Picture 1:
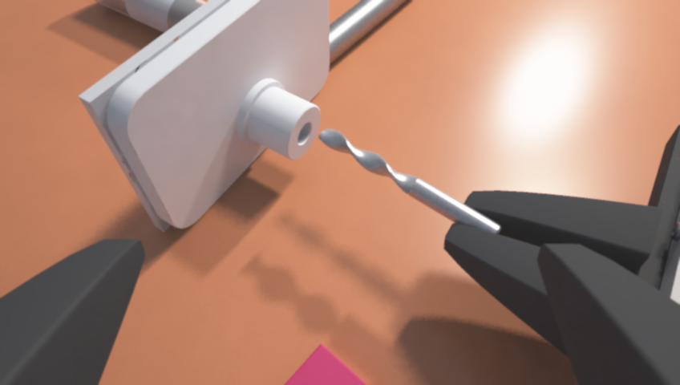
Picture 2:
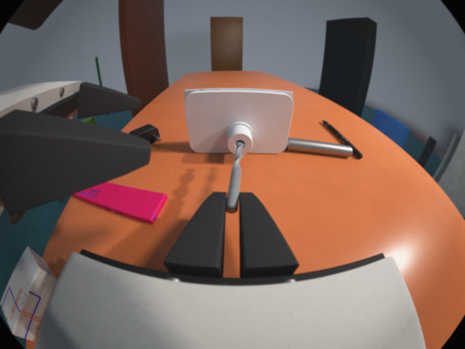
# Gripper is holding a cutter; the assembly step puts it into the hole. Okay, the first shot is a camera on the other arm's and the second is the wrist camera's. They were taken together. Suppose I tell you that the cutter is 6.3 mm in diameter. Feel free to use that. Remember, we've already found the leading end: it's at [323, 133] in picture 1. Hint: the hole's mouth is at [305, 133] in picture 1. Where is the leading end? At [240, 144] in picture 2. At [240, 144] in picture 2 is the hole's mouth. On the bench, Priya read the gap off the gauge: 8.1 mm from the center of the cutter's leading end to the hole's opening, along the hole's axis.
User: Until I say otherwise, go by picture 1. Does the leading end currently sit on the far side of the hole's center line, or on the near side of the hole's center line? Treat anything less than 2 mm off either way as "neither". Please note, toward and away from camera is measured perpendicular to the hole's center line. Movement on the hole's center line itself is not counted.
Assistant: near side

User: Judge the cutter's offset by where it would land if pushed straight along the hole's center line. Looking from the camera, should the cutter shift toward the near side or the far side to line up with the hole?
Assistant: Far side

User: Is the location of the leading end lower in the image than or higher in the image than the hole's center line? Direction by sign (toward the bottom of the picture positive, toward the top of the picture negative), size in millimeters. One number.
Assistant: -2.9

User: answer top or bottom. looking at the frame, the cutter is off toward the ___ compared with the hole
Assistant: top

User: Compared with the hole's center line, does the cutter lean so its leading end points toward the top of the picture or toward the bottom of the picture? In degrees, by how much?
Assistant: 4° up

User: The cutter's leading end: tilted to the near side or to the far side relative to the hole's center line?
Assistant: far side
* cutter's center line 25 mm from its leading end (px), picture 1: [384, 169]
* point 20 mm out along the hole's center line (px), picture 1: [353, 157]
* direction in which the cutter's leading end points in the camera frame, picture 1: [-0.79, -0.50, 0.34]
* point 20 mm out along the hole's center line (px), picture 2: [240, 157]
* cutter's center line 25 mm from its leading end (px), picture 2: [237, 162]
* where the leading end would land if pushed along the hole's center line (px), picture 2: [240, 139]
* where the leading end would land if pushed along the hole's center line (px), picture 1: [304, 123]
